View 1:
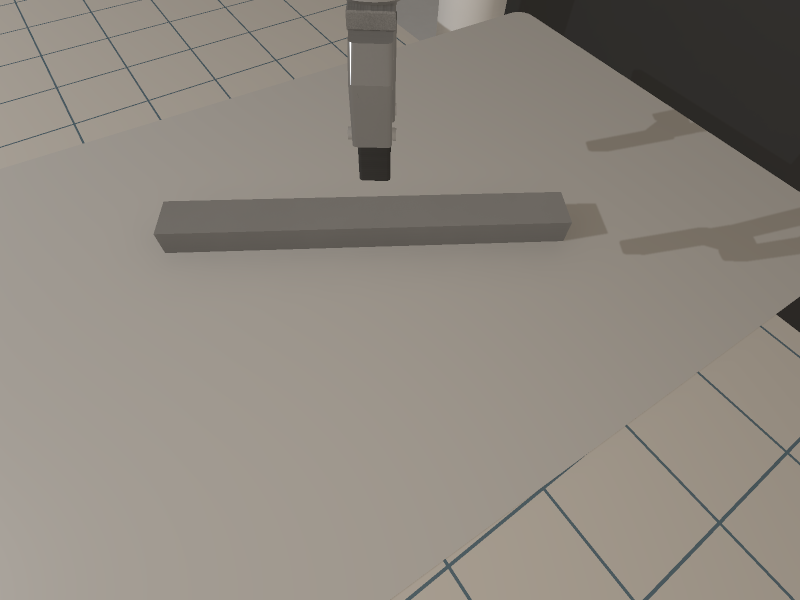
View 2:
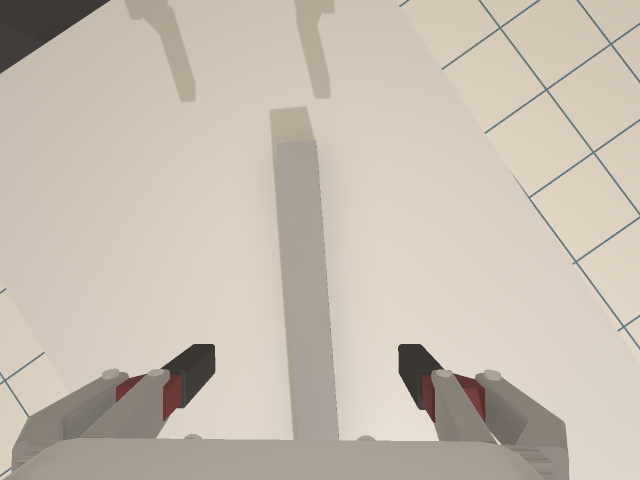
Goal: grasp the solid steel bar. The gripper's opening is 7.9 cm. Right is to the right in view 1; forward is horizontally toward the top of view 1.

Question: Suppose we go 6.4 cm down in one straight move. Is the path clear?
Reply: Yes
